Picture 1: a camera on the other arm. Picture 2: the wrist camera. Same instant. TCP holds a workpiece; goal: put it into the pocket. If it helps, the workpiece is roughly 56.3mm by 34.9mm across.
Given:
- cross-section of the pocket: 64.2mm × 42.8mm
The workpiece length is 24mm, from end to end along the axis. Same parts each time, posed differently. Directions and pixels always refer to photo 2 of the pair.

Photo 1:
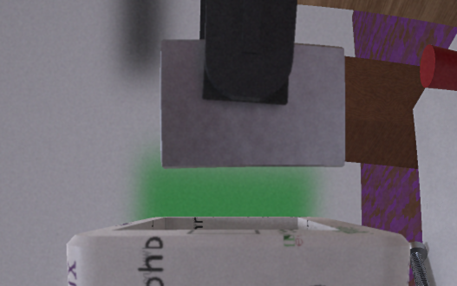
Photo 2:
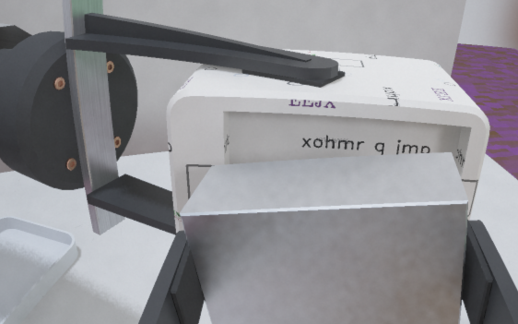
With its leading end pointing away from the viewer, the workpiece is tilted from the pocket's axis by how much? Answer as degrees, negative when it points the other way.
1

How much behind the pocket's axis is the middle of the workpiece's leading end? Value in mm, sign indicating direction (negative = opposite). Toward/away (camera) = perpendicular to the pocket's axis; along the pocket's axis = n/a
0.7

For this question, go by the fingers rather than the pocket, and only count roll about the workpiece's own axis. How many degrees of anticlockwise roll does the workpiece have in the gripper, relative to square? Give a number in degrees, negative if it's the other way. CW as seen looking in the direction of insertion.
4

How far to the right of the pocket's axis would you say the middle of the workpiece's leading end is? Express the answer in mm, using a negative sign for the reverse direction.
-2.6
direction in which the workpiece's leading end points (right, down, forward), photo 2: [0.09, -0.51, 0.85]

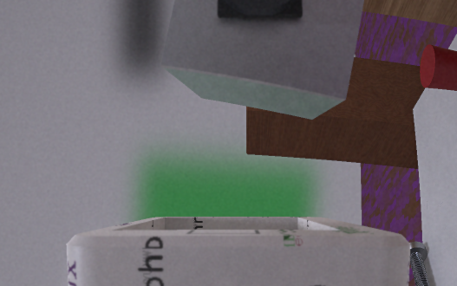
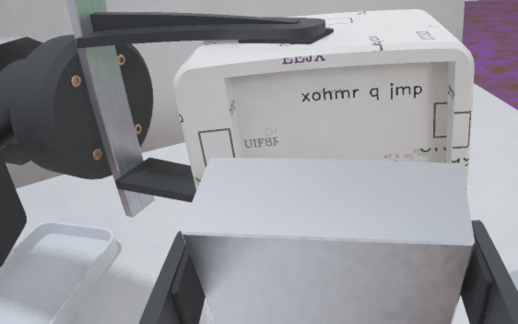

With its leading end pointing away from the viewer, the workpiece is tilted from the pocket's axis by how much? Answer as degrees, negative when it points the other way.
-11

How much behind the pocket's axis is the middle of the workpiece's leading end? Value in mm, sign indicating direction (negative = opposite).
6.3

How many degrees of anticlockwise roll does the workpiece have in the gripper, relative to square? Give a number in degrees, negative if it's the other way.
1

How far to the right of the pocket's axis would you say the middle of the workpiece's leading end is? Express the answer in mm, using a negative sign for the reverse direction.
-4.2
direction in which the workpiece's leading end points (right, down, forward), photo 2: [0.09, -0.71, 0.69]

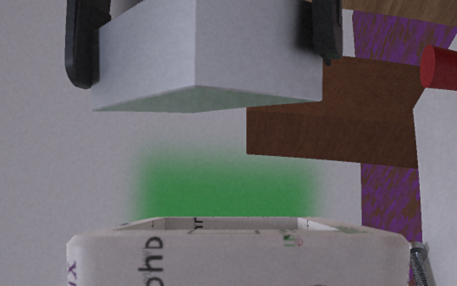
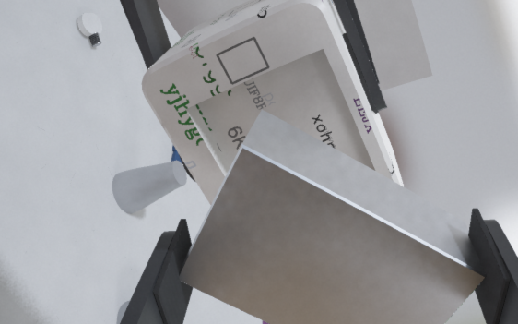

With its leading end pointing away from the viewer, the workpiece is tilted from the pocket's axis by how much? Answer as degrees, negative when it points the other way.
6

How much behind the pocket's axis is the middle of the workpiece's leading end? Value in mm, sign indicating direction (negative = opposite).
-2.2

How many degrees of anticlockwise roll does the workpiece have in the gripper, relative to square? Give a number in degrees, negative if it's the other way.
-32

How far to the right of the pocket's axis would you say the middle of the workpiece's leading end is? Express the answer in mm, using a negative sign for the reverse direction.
9.2
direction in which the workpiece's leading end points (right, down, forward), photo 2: [0.04, -0.48, 0.88]

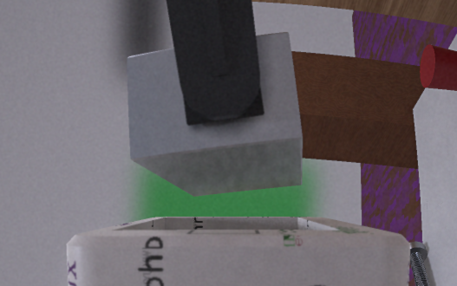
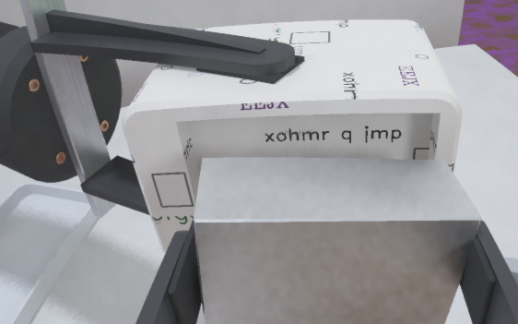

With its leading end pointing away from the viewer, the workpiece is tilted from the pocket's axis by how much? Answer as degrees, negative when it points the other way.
6

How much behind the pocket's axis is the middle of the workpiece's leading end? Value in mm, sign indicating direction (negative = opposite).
1.1

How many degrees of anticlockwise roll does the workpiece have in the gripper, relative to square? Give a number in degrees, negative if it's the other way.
-7

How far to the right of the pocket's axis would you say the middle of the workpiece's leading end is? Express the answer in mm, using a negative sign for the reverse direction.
3.0
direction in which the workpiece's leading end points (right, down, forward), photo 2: [-0.13, -0.59, 0.80]
